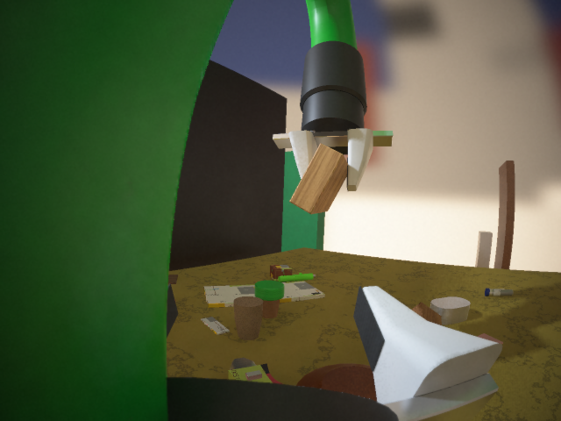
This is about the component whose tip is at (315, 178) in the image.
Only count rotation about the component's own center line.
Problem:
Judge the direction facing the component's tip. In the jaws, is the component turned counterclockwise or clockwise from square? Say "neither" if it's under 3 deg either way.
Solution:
Clockwise

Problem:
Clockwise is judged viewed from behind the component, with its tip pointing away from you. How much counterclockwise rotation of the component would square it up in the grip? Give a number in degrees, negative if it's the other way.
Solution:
-27.9

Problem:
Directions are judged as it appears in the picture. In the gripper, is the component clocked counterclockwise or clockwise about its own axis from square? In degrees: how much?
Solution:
27.9 deg clockwise
